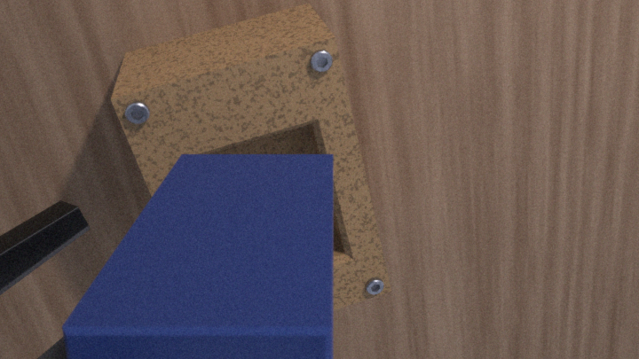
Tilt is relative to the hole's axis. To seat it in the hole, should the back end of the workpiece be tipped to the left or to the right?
right
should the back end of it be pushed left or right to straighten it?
right
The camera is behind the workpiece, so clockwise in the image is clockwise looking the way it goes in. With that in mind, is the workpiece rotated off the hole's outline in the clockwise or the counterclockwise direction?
It's rotated off in the clockwise direction.
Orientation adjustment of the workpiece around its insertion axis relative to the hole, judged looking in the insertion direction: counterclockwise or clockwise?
counterclockwise
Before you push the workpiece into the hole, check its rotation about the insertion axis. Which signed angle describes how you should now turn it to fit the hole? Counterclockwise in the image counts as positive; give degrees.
+13°
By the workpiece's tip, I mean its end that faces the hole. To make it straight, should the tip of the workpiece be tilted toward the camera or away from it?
The tip should be tilted 9° toward the camera.
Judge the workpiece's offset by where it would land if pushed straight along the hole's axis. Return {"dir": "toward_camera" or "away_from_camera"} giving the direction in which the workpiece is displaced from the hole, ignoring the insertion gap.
{"dir": "toward_camera"}
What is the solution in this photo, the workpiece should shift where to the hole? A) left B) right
B
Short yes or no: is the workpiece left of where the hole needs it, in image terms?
Yes
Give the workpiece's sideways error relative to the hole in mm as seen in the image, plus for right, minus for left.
-4.5 mm
